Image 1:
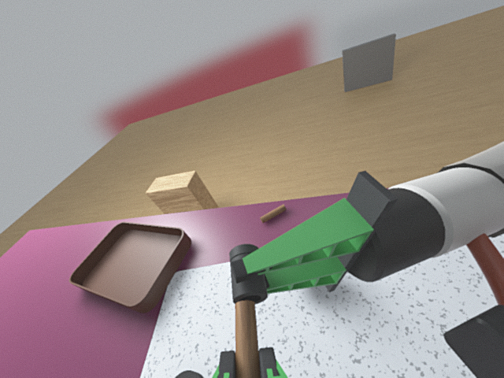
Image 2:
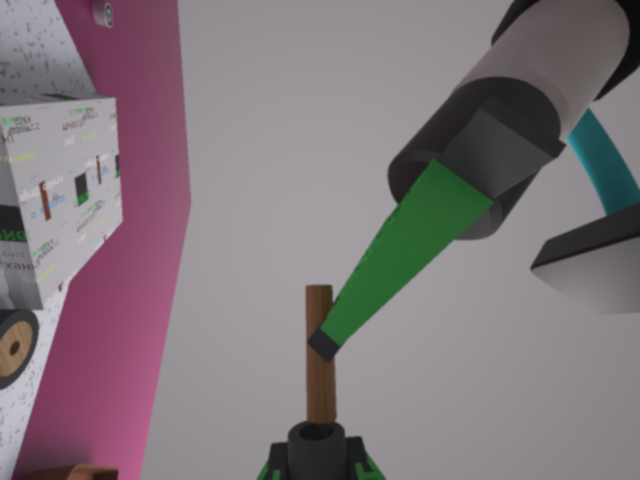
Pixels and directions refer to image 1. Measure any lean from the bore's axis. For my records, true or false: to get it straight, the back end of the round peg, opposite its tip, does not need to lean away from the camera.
False
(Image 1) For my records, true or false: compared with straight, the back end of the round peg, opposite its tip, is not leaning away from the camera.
True
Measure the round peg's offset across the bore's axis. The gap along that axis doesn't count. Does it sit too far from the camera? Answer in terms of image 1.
No.
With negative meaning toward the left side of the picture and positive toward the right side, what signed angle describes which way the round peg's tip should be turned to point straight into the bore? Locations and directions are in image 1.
-4°
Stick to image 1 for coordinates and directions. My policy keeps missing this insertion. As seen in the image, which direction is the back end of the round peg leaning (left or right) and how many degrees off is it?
Left, 4 degrees
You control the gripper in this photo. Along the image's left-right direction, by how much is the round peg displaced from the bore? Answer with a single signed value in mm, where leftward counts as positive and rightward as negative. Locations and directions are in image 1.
+3.6 mm
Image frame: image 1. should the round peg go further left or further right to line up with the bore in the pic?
further right
